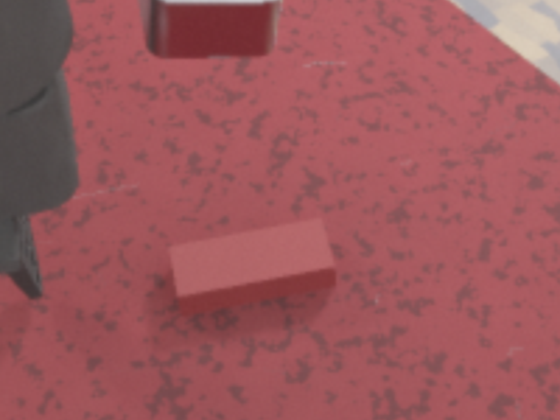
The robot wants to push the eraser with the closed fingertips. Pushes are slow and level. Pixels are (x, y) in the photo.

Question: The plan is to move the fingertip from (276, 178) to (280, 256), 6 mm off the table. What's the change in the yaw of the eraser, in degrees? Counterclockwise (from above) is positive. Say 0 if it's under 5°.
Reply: -25

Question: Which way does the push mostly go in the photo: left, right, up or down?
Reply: down
